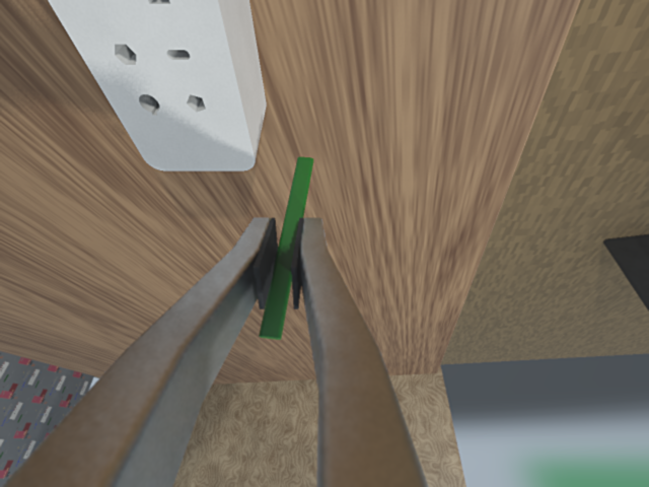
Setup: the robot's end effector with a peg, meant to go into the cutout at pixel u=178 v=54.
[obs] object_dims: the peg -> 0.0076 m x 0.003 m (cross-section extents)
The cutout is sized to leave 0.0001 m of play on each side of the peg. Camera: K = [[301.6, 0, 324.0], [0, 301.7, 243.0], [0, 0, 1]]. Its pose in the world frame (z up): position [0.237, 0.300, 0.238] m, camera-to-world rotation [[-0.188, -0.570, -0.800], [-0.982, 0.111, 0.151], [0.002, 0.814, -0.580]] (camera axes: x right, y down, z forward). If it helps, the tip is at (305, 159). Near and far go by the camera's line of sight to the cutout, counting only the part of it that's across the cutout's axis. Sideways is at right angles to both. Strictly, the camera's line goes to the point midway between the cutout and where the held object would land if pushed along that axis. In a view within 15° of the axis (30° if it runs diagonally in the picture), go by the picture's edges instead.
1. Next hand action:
Tilt the peg's back end 4° right and 10° closer to the camera, pivoting on its tip. Move the peg 55 mm left and 21 mm closer to the camera. Then push it straight in.
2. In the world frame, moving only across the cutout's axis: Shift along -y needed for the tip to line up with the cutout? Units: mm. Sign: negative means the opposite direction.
-34
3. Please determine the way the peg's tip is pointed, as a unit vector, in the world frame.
[0.11, -0.15, -0.98]
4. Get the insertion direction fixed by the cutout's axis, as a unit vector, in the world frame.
[0.00, 0.00, -1.00]
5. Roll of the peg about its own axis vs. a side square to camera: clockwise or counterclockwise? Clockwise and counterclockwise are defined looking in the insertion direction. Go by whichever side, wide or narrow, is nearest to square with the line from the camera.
counterclockwise
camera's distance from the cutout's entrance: 13.3 cm
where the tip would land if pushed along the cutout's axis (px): (306, 153)
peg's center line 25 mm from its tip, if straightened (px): (303, 199)
